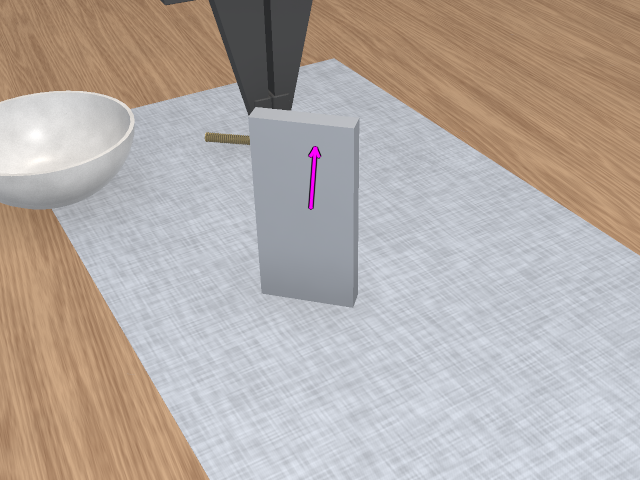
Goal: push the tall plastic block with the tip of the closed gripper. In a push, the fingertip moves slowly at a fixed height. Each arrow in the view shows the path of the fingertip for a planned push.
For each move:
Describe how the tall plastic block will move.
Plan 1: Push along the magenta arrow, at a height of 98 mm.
It starts to tip over.
